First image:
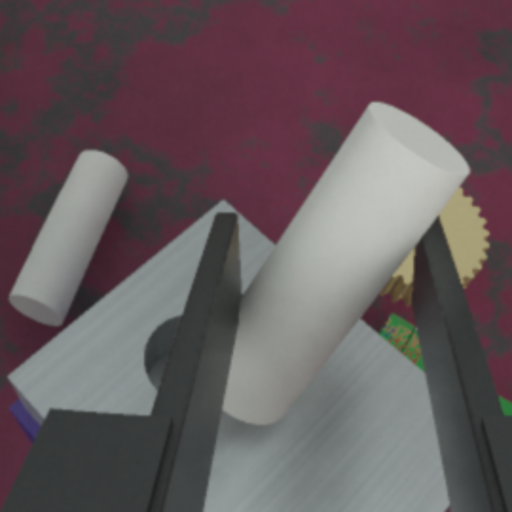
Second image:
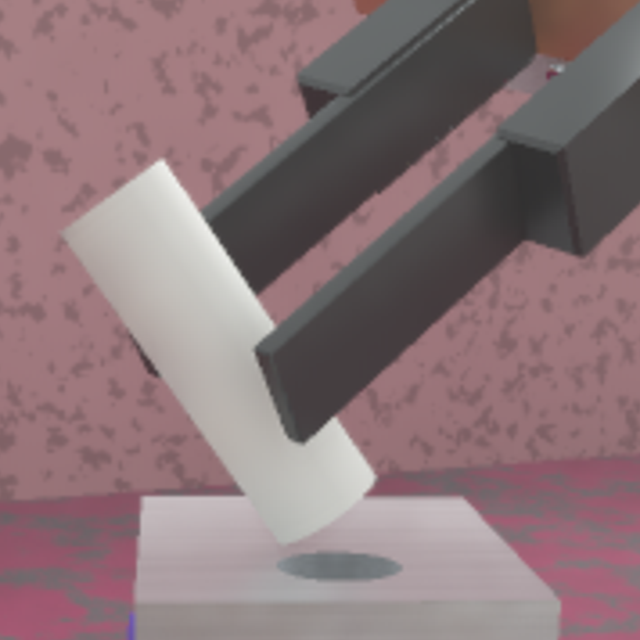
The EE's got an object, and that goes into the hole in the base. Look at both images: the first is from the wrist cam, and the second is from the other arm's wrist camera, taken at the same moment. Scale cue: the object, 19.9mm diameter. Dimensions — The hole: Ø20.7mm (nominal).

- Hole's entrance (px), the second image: (339, 566)
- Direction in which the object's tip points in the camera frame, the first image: [-0.52, 0.80, 0.30]
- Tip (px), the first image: (242, 385)
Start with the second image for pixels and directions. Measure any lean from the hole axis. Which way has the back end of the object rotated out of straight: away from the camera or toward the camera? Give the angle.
Toward the camera, 5°
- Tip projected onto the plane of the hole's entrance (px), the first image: (239, 395)
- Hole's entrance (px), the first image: (193, 359)
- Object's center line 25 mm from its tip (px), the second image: (242, 386)
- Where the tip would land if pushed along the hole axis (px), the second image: (325, 549)
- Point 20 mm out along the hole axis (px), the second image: (342, 444)
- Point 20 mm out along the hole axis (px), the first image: (197, 323)
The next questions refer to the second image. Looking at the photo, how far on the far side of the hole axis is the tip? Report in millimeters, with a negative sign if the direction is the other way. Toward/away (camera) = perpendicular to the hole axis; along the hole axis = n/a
12.1
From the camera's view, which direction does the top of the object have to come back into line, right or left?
Right
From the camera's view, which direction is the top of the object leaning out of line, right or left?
Left
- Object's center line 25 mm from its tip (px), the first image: (307, 296)
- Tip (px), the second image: (326, 508)
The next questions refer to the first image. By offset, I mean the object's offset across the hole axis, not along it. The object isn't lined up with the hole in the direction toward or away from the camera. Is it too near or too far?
Too near
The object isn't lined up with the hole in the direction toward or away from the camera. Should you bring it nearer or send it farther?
Farther
